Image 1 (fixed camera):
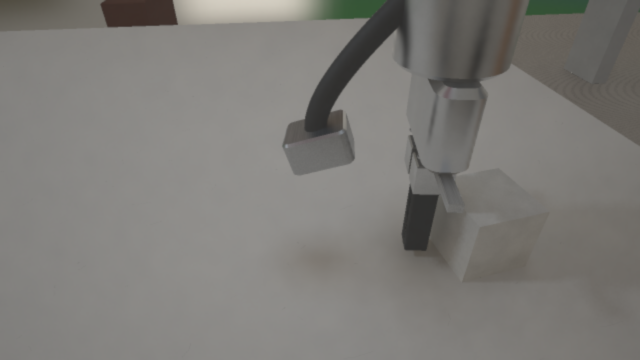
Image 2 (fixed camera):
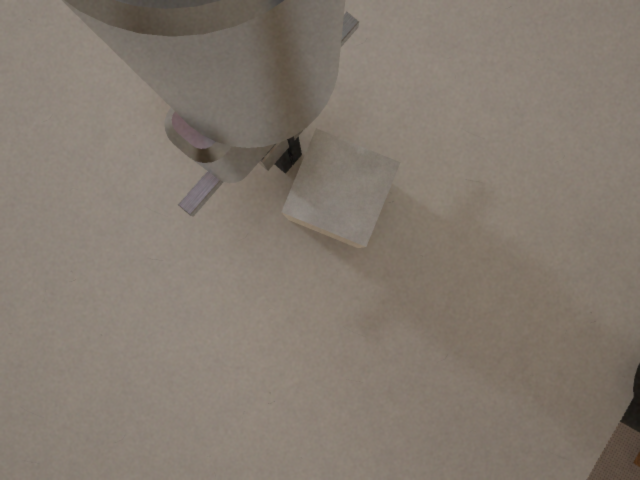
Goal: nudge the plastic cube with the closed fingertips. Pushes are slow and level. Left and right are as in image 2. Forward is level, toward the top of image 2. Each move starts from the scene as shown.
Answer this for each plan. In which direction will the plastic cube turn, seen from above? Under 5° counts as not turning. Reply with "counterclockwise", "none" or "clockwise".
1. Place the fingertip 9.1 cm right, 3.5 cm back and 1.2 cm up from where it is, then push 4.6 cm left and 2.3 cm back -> clockwise
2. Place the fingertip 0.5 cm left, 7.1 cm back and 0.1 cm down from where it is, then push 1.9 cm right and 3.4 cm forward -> clockwise
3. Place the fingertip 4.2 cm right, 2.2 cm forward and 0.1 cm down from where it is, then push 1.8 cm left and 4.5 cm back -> counterclockwise
